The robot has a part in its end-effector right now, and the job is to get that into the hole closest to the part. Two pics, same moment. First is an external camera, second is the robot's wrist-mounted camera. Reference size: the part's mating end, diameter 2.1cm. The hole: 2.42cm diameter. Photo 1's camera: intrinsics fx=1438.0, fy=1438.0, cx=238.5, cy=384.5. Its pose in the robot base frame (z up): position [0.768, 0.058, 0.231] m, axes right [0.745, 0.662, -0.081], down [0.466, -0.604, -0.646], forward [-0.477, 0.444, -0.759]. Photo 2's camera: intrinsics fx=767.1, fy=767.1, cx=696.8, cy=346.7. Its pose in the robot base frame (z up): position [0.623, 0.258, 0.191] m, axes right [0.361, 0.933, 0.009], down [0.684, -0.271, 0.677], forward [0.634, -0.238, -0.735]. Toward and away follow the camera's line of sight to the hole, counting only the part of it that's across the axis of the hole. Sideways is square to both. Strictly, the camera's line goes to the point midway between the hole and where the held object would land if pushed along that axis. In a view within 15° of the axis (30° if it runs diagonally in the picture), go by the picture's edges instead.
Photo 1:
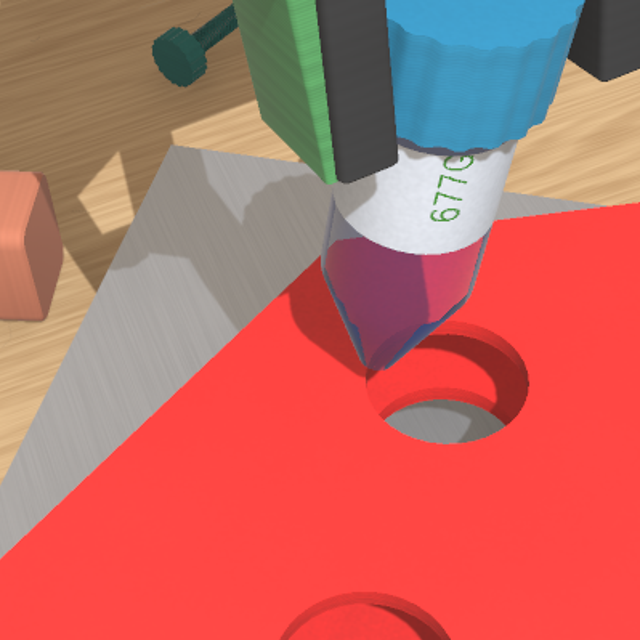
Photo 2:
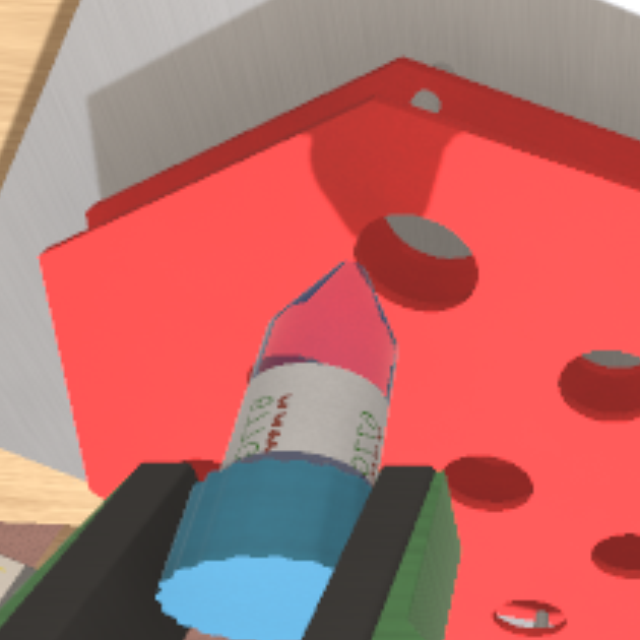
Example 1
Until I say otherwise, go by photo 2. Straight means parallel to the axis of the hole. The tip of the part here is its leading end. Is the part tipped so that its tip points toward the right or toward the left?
Its tip points toward the left.
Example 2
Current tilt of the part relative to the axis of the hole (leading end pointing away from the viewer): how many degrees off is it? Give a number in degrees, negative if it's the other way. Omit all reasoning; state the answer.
-0.6
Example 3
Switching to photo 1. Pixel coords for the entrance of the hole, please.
(446, 380)
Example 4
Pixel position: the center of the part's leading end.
(376, 356)
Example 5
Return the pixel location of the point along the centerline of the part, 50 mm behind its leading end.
(440, 85)
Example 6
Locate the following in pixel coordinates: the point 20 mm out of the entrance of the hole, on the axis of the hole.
(450, 286)
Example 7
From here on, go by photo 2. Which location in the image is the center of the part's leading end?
(351, 271)
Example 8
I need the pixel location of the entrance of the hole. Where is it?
(416, 265)
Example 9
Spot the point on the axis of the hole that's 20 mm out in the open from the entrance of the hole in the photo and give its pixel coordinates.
(388, 332)
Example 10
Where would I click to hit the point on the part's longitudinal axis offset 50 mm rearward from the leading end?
(296, 501)
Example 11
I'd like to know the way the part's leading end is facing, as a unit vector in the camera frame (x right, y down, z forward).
[-0.13, -0.74, 0.66]
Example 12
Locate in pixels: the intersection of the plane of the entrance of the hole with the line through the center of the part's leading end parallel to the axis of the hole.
(363, 249)
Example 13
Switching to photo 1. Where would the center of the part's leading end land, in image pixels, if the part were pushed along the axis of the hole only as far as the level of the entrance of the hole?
(377, 387)
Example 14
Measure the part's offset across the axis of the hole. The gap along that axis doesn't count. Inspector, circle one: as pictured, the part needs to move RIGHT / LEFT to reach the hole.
Right
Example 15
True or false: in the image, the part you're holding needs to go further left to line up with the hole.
False
